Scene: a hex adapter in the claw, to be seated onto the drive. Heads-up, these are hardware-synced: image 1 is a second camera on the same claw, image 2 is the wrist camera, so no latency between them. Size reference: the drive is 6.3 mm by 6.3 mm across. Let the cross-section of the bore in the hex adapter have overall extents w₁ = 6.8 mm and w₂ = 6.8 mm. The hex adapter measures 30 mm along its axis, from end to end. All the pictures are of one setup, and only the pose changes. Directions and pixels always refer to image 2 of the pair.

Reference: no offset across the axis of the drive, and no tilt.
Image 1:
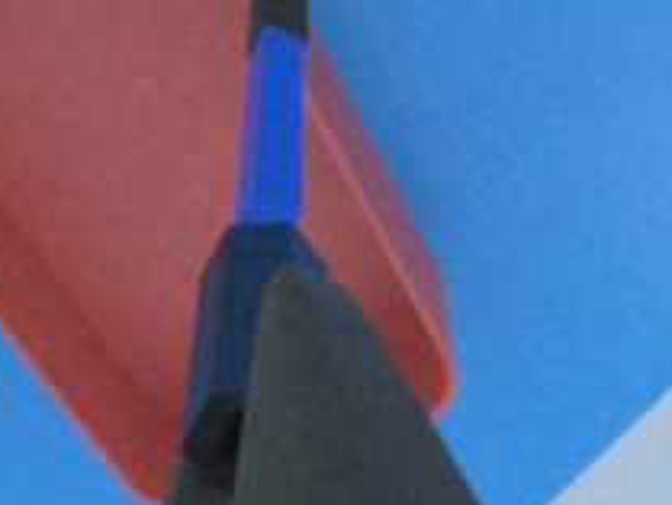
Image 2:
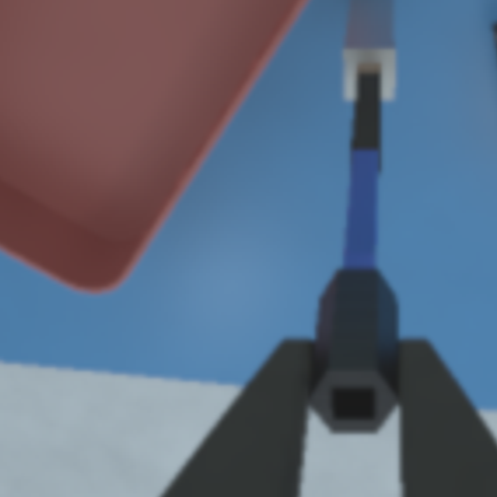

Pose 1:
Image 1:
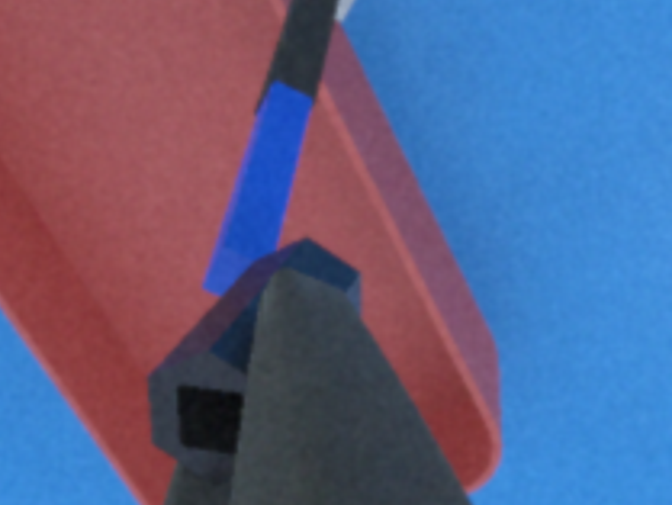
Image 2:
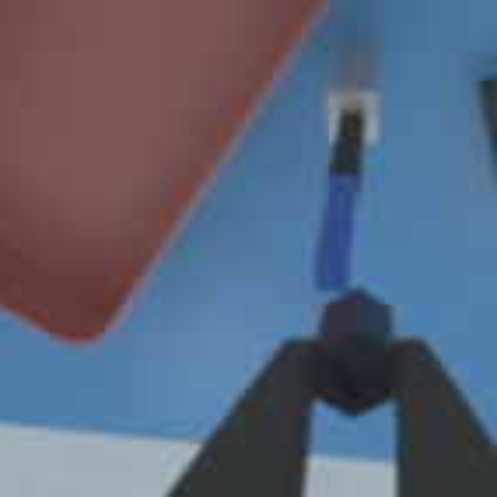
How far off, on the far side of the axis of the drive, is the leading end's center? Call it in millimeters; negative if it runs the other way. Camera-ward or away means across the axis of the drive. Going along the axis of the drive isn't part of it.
+7
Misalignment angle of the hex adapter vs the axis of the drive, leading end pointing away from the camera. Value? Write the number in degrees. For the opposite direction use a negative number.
+13.8
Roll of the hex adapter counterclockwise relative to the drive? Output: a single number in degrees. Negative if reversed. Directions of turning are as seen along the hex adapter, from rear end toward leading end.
+28.5
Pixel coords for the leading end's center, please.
(357, 324)
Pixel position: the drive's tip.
(331, 277)

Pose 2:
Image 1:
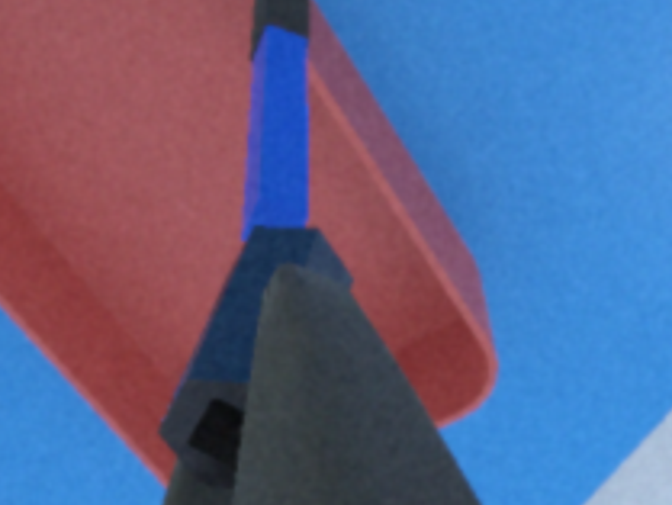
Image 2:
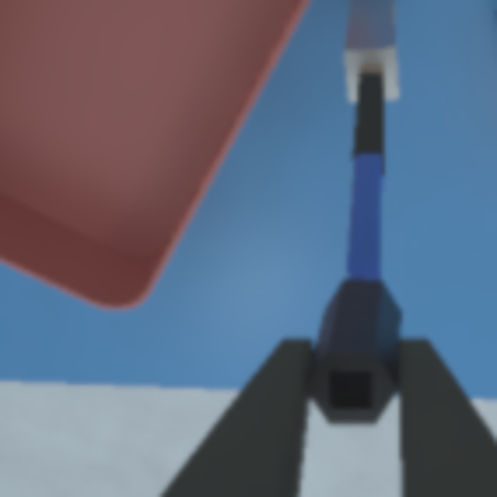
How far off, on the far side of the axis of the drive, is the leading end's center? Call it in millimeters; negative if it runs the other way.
+2
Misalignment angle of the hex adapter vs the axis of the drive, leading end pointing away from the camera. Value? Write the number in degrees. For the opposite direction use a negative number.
+10.3
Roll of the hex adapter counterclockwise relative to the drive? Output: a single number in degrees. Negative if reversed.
-4.5
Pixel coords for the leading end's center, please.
(363, 310)
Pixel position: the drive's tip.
(364, 275)

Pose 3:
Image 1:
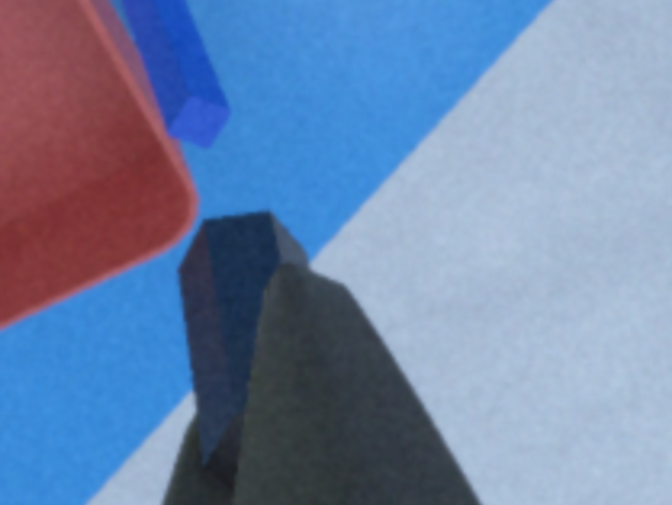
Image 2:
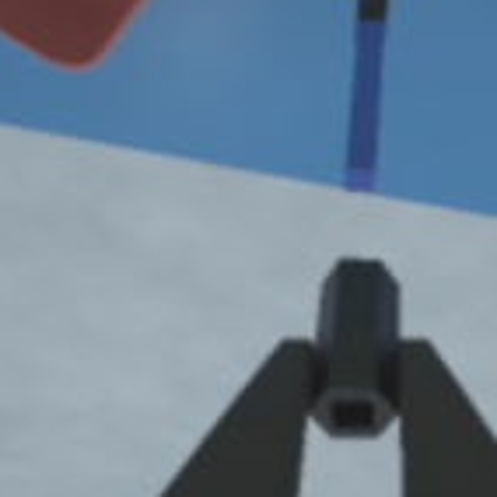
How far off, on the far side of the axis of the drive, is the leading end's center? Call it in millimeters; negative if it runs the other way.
-3
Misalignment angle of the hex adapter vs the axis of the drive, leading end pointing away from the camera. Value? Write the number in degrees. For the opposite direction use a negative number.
+8.5
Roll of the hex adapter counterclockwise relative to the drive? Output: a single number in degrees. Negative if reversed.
+5.8
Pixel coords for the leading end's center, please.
(360, 283)
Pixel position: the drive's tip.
(359, 181)
